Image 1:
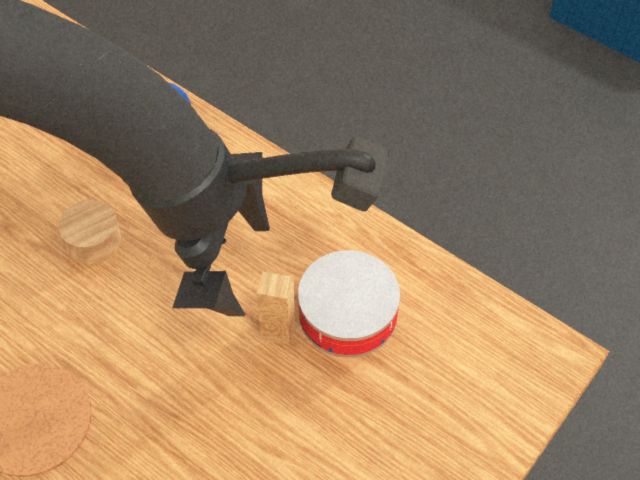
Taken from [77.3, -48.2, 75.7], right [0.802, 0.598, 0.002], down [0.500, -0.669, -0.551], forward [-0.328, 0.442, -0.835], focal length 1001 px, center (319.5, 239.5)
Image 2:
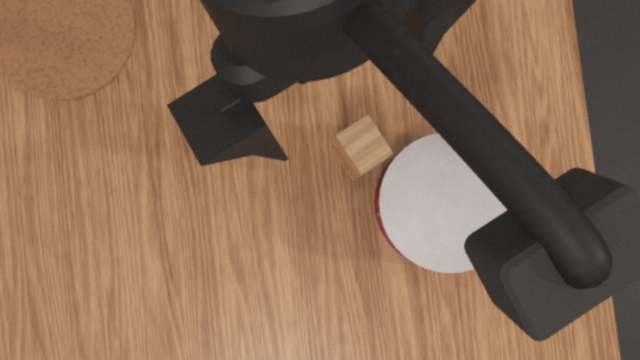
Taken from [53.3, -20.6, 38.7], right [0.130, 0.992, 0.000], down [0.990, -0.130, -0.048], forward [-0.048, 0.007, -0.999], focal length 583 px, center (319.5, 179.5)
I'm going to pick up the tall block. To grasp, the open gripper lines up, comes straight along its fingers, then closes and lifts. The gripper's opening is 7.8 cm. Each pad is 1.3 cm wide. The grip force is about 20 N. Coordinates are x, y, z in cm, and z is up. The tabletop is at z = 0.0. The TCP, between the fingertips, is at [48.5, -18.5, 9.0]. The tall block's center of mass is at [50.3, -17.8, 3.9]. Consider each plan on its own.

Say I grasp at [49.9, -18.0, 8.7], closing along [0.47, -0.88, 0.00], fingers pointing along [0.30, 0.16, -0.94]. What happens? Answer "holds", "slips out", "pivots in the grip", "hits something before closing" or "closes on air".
closes on air

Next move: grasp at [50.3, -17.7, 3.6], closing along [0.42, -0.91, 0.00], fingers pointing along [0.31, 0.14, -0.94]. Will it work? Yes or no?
Yes

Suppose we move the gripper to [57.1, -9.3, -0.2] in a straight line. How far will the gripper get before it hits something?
About 9.1 cm

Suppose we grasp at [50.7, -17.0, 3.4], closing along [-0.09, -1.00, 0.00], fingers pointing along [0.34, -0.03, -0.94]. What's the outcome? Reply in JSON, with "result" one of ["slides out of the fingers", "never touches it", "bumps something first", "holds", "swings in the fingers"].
{"result": "bumps something first"}

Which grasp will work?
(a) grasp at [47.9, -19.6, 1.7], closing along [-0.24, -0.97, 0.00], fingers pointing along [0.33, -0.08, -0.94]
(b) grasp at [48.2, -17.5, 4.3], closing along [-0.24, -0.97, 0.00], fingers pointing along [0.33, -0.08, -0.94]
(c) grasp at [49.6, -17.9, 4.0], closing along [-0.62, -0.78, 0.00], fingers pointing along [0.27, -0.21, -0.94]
(c)

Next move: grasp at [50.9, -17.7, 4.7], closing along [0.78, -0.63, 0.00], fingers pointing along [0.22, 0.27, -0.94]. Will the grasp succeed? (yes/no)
yes

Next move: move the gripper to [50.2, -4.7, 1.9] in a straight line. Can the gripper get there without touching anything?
No

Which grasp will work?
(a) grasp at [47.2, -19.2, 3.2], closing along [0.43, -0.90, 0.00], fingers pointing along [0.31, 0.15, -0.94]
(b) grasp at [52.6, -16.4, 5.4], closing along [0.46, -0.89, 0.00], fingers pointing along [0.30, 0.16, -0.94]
(b)
